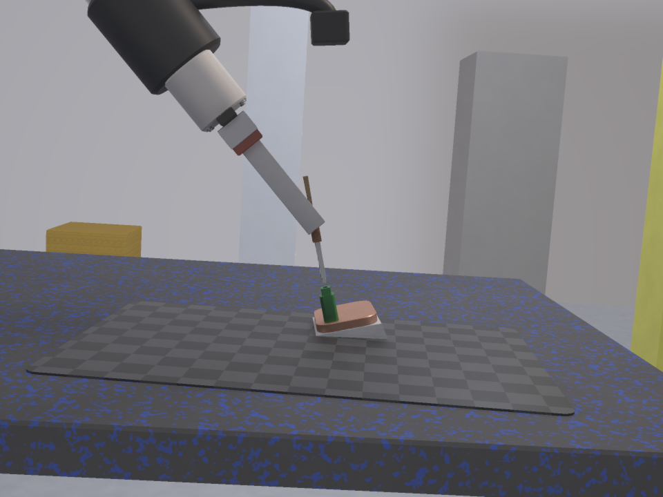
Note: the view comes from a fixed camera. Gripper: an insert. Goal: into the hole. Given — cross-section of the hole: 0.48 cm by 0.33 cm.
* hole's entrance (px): [325, 287]
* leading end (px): [324, 282]
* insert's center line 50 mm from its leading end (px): [313, 219]
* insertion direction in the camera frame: [0.17, 0.97, 0.14]
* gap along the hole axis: 2.0 mm
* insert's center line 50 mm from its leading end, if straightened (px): [313, 219]
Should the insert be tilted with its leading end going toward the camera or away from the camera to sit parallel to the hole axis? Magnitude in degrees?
toward, 0.1°
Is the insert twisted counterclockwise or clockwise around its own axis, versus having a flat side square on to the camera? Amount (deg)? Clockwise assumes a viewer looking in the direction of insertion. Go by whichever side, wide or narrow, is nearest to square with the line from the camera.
Unclear from this view: probably between 61.0° clockwise and 21.0° counterclockwise. A closer look or another angle would help.
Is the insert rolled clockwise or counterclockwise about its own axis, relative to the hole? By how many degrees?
Unclear from this view: probably between 25.0° clockwise and 56.0° counterclockwise. I'd look again from closer, or from another side.
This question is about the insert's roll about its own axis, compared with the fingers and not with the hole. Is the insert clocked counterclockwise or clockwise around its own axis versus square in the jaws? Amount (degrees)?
Unclear from this view: somewhere between 73.0° clockwise and 9.0° counterclockwise. A closer look or another angle would help.
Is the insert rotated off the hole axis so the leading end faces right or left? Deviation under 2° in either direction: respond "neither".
neither
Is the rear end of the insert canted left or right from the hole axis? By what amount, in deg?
0.0°
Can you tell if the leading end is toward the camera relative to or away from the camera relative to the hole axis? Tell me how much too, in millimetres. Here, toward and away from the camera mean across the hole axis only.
Unclear from this view: probably between 5.0 mm away and 23.0 mm away. I'd look again from closer, or from another side.
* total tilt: 0.1°
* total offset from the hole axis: 8.5 mm
